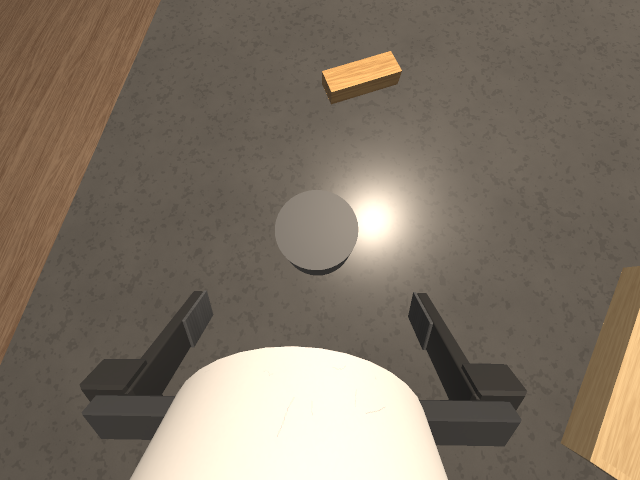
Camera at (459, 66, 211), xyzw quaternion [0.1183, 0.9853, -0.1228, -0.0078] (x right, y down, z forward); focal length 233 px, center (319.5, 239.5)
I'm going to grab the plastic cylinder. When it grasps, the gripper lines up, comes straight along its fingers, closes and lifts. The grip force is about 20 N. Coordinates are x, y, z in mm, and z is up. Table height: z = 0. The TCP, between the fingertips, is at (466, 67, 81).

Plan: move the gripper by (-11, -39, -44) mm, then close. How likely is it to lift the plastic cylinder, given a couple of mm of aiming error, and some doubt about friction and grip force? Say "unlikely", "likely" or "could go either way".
could go either way
